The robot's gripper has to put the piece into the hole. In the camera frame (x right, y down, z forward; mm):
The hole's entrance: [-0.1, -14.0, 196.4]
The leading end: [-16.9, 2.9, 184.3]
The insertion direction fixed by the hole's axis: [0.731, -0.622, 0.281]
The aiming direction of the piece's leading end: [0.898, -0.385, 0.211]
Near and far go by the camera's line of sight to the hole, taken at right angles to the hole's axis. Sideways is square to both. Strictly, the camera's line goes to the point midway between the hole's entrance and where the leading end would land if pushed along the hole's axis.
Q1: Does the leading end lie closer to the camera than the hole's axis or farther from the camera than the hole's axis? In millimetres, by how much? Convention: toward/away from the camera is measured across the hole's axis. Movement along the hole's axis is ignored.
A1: 5.1 mm closer

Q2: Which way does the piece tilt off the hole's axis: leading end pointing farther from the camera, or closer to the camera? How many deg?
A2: 4° closer

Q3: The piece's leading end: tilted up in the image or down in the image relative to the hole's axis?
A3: down

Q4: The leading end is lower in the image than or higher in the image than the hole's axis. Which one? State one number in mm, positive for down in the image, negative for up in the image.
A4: 1.7
